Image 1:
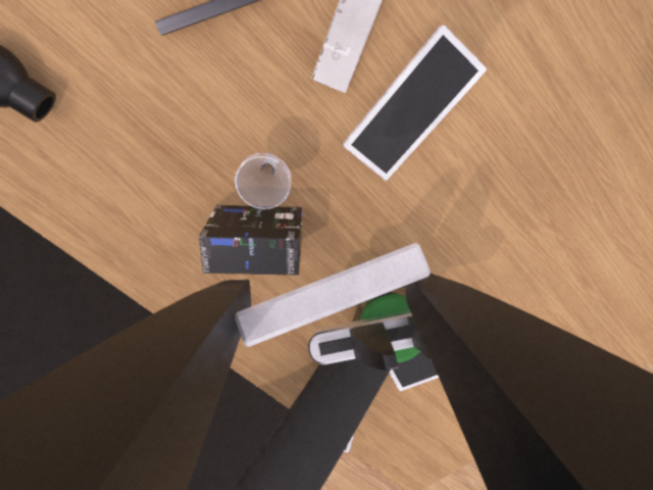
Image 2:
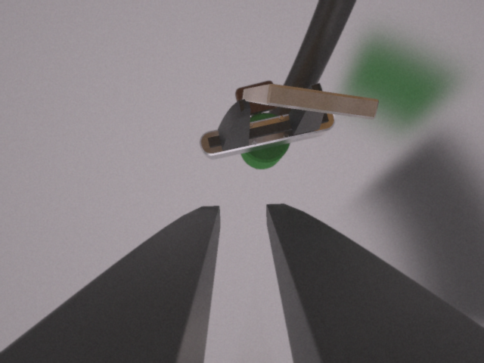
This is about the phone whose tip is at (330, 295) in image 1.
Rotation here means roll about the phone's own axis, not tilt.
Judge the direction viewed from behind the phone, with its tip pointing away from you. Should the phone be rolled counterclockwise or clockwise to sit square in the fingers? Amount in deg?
clockwise, 19°

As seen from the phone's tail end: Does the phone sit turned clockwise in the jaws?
no

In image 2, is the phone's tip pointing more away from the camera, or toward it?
toward
